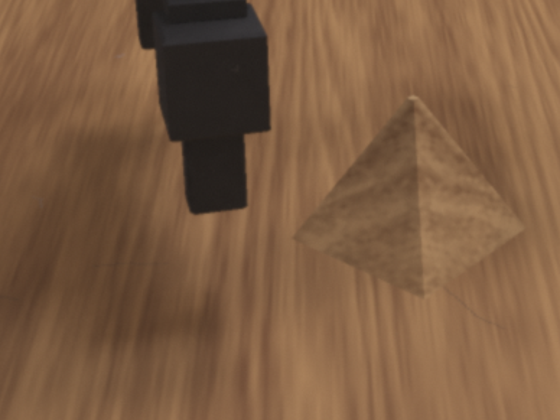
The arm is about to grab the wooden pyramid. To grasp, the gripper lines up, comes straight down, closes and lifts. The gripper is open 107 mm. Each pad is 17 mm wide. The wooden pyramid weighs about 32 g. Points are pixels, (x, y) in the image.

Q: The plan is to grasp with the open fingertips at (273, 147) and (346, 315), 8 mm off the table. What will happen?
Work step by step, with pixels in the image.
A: Way in: clear.
The fingers overlap it by 9 mm from their tips.
They meet a corner or a slope.
That's too steep for friction to hold.
Answer: It slips out as the fingers close.
